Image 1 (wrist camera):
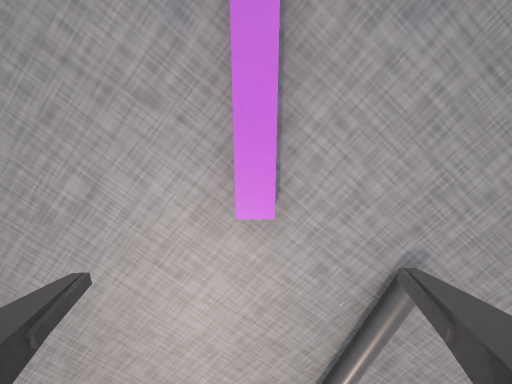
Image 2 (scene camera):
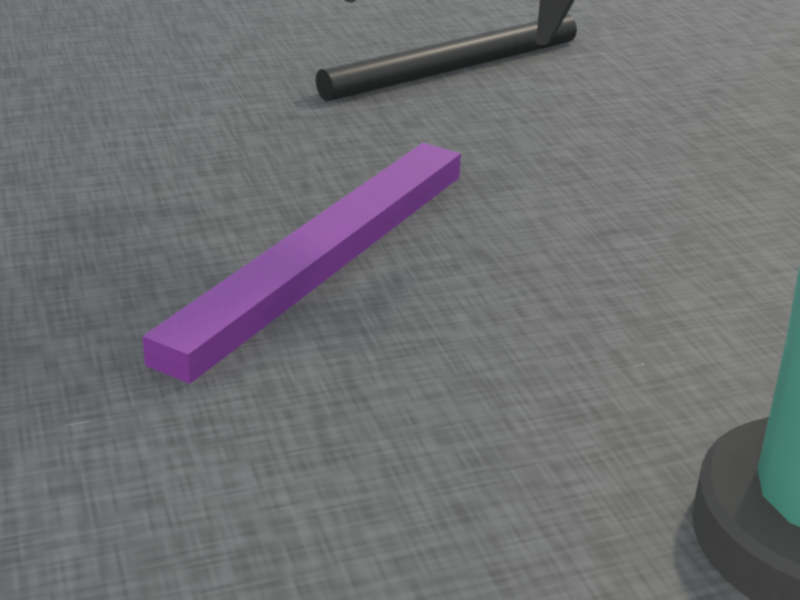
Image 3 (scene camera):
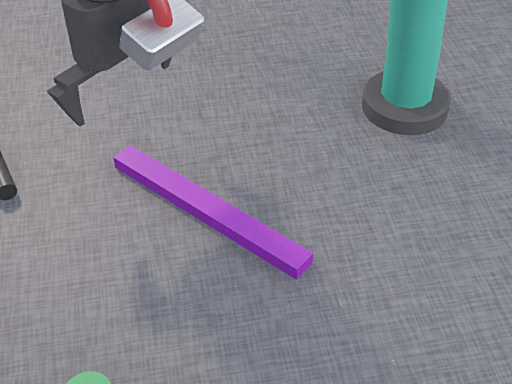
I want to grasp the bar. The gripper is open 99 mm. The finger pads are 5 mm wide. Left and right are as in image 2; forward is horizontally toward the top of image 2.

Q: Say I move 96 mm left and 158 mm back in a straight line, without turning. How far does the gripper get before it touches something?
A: All the way
